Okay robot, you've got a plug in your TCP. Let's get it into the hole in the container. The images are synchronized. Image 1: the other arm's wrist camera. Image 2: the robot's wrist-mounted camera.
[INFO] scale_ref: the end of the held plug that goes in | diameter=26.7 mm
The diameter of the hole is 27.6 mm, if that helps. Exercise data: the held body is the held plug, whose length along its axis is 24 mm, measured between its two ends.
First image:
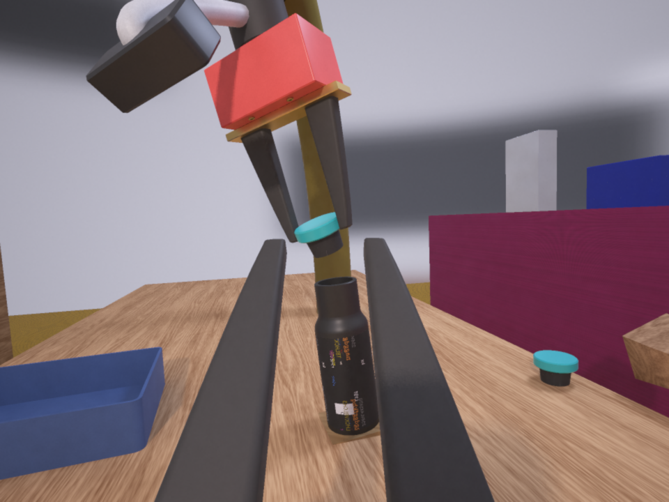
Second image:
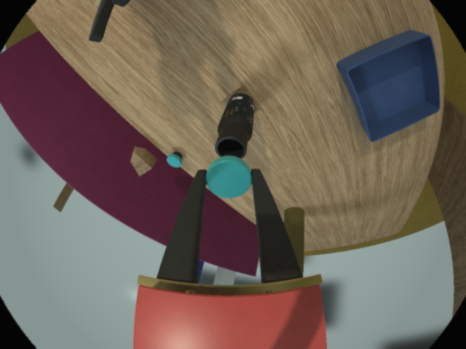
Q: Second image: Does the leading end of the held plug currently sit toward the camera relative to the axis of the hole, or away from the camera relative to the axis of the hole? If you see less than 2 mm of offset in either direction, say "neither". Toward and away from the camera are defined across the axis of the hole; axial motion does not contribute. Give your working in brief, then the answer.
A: The second image: leading end at x=229, y=166, hole at x=230, y=149
The first image: leading end at x=328, y=250, hole at x=335, y=281
Let g be the gap along the axis, d the offset away from the second image's camera, and s the offset to the right in the second image
s ≈ 2.1 mm
In the second image it looks 15.2 mm out along the axis: 0.65 g + 0.76 d - 0.01 s = 15.2
In the first image it looks 24.0 mm out along the axis: 0.98 g + 0.15 d + 0.11 s = 24.0
Solving: g = 24.4 mm, d = -0.8 mm
Answer: neither
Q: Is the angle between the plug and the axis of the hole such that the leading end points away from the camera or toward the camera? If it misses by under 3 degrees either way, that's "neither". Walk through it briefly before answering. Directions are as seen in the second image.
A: Leading end at x=229, y=166
20 mm back along its center line: x=228, y=178
If it were straight, that would be at x=225, y=183
The difference has a component of 4.4 px toward the camera
At about 0.75 px/mm, that's 4.4 / 0.75 = 5.9 mm
Its rear end leans asin(5.9 / 20) = 17° that way, so its leading end points away from the camera
Answer: Away
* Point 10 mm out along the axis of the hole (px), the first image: x=333, y=268
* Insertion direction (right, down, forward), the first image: [0.13, 0.99, 0.11]
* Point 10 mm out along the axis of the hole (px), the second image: x=229, y=156
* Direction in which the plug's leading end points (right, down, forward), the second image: [-0.01, -0.53, 0.85]
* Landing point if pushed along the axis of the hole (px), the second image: x=232, y=149
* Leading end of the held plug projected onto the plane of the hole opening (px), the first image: x=332, y=281
